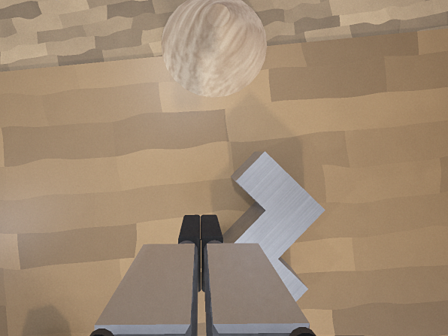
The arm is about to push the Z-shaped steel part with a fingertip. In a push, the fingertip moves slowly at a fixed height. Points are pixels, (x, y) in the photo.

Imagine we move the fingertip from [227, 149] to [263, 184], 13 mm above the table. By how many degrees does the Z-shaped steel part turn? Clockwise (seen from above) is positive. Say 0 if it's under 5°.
17
